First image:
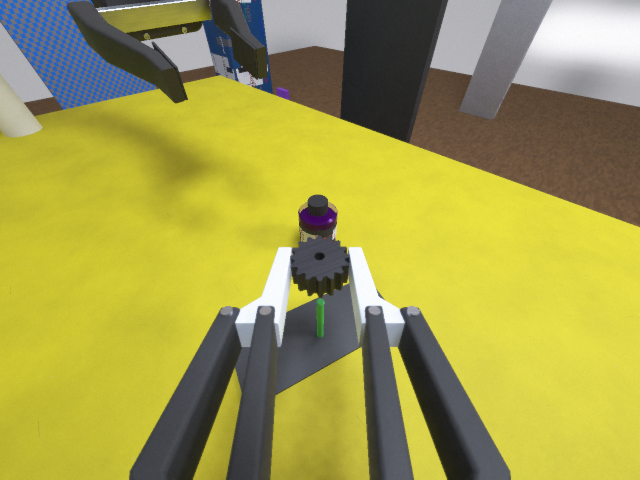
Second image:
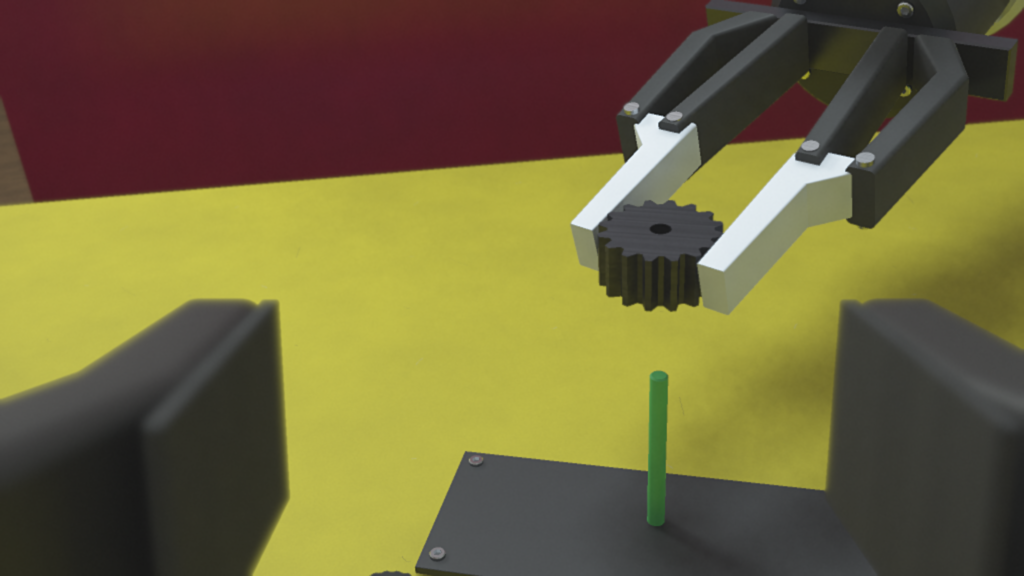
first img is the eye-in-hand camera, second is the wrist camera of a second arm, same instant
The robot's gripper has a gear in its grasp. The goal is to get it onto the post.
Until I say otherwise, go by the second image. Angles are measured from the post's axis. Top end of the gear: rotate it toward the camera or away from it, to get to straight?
Away
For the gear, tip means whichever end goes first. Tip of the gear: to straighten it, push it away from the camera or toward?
Toward
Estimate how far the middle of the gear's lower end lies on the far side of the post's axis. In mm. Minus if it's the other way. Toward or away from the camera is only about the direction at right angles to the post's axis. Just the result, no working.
-0.7
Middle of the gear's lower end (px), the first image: (320, 273)
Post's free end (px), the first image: (320, 301)
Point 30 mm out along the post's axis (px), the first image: (320, 276)
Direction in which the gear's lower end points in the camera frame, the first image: [0.03, 0.72, 0.70]
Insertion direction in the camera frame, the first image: [0.00, 0.68, 0.73]
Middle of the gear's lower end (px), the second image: (659, 278)
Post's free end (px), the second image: (659, 374)
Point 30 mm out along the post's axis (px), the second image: (661, 281)
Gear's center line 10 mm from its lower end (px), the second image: (660, 245)
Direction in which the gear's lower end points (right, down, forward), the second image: [0.06, 0.84, 0.53]
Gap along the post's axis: 31.4 mm
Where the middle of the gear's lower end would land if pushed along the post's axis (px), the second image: (657, 376)
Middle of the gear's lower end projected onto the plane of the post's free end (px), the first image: (320, 300)
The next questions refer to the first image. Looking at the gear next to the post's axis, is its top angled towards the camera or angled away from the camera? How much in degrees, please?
3° away
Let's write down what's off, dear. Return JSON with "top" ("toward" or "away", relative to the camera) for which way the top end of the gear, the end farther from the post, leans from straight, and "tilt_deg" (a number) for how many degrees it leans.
{"top": "away", "tilt_deg": 3}
